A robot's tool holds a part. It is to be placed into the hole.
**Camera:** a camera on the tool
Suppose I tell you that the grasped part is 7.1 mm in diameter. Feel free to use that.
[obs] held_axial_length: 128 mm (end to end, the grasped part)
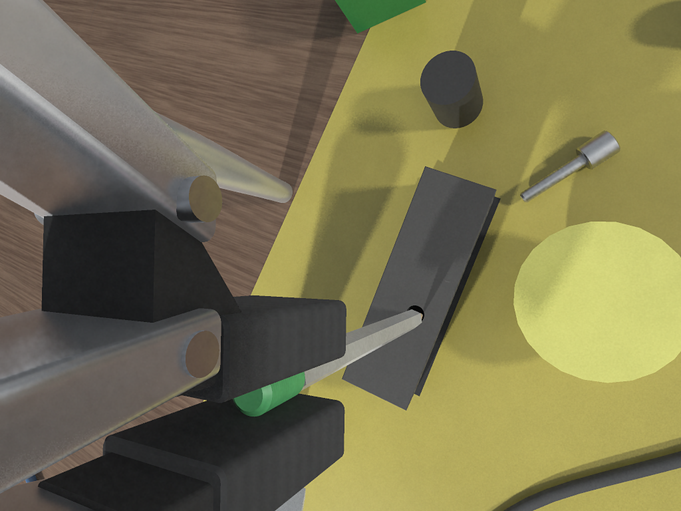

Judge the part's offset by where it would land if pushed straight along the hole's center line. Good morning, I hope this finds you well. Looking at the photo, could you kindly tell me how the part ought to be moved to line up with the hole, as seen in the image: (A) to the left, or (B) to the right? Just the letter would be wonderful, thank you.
A
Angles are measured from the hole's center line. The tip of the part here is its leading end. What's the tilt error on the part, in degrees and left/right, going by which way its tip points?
5° right
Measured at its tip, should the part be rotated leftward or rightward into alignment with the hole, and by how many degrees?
Leftward, 5°
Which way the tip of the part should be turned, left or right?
It should be turned to the left.
